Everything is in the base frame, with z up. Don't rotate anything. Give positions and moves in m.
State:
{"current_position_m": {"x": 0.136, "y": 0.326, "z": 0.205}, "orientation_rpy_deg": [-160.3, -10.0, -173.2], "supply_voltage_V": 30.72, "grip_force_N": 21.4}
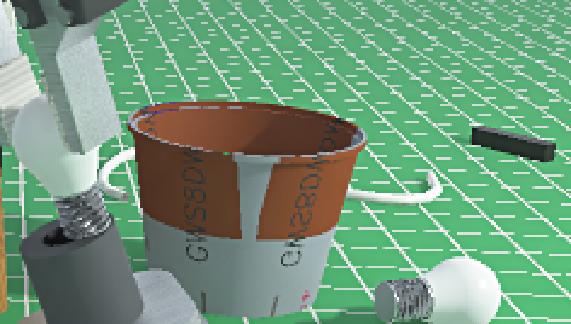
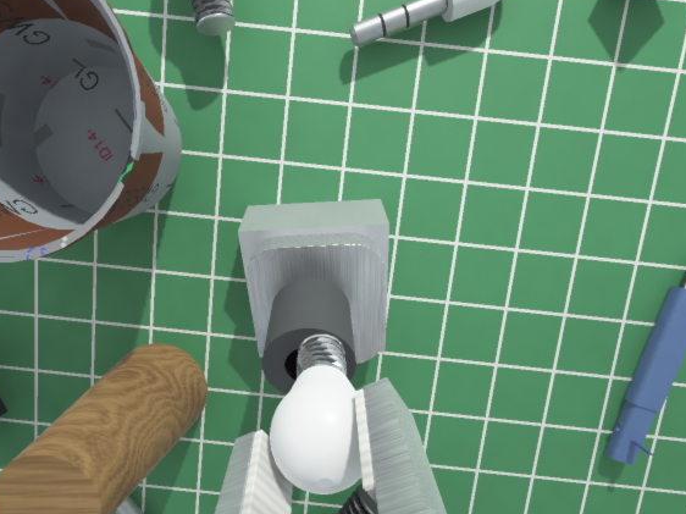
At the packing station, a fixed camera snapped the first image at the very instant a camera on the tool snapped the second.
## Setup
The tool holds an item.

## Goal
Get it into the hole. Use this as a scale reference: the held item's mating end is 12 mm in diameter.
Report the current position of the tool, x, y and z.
{"x": 0.136, "y": 0.326, "z": 0.205}
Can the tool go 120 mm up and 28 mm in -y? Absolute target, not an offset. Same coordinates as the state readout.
{"x": 0.136, "y": 0.298, "z": 0.325}
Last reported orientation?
[-160.3, -10.0, -173.2]
